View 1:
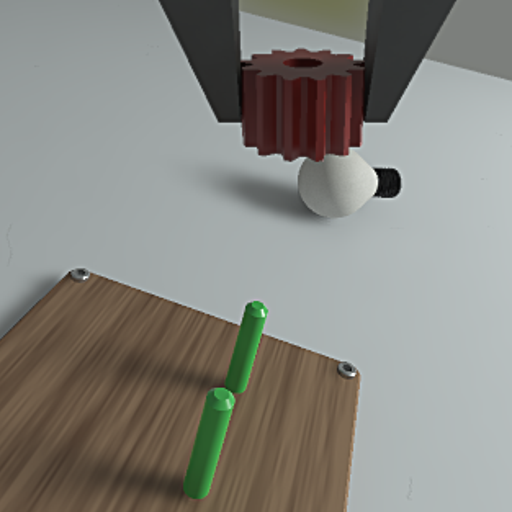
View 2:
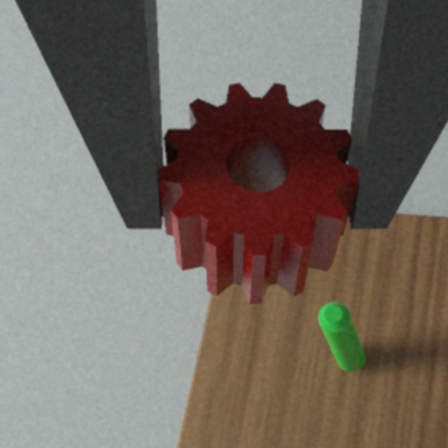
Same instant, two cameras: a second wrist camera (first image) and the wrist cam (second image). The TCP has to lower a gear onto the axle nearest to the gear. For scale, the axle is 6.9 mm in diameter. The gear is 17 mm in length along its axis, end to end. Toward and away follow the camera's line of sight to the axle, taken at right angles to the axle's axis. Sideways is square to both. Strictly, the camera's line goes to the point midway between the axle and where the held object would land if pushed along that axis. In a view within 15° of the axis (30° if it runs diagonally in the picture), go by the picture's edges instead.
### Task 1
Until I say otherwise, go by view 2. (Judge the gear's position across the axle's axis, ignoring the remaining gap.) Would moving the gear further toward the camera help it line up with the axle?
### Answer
No
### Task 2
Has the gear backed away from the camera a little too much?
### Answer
No
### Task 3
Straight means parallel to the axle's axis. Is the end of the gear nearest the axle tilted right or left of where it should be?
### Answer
left
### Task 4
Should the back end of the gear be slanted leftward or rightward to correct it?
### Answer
It should be slanted leftward.
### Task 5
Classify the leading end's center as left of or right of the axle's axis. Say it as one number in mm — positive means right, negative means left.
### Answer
-5.8
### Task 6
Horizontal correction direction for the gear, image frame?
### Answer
right
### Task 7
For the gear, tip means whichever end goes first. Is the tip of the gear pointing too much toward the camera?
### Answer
No
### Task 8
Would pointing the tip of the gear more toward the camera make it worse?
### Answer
No
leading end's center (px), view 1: [301, 137]
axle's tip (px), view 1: [221, 393]
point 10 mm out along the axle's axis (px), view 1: [230, 361]
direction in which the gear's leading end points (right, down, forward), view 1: [0.00, 0.95, 0.31]
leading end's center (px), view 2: [254, 220]
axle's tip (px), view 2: [333, 314]
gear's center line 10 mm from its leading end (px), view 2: [256, 188]
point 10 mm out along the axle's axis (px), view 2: [326, 297]
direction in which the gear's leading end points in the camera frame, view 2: [0.00, 0.46, 0.89]
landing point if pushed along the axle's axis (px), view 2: [321, 354]
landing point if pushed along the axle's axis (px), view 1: [236, 369]
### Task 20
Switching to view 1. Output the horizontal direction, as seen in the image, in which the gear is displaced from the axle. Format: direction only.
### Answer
right
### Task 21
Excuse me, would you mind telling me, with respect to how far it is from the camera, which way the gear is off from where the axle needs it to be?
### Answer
Too far from the camera
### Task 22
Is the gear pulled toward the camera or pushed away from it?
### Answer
pushed
